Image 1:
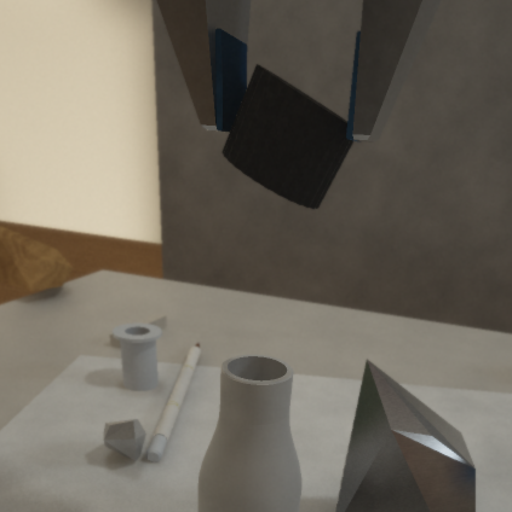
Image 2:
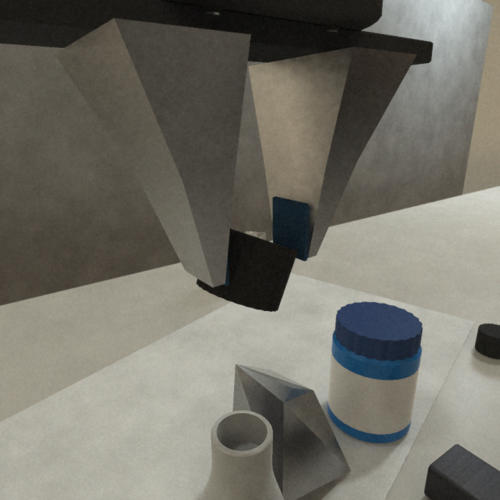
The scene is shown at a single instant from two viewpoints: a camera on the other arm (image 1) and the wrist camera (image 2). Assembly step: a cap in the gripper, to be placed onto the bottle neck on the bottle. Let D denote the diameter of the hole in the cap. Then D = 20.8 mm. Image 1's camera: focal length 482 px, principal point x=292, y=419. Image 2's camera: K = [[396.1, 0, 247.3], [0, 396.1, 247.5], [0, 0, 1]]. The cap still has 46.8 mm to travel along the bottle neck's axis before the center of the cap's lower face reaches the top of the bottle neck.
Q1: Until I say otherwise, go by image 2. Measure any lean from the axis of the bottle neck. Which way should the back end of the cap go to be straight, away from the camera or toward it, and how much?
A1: Toward the camera, 15 degrees.
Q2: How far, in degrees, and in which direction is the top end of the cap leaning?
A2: 19° to the right
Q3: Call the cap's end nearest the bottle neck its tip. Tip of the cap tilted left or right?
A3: Left
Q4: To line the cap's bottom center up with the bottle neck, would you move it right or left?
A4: right
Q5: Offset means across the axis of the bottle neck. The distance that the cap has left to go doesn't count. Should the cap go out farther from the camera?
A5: No
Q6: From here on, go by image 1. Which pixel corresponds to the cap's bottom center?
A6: x=272, y=179
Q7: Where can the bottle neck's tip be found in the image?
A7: x=257, y=367
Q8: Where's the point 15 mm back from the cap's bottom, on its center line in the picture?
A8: x=303, y=112
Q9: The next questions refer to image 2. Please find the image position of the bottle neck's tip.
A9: x=241, y=430
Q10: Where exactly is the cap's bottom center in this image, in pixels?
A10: x=237, y=295
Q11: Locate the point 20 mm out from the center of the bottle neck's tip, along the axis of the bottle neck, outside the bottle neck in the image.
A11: x=241, y=377
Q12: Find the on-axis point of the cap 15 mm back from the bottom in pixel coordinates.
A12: x=253, y=247
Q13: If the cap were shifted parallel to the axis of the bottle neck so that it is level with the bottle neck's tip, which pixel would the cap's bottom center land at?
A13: x=238, y=426
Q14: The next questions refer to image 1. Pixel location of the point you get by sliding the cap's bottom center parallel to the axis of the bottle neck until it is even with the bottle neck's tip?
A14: x=260, y=365
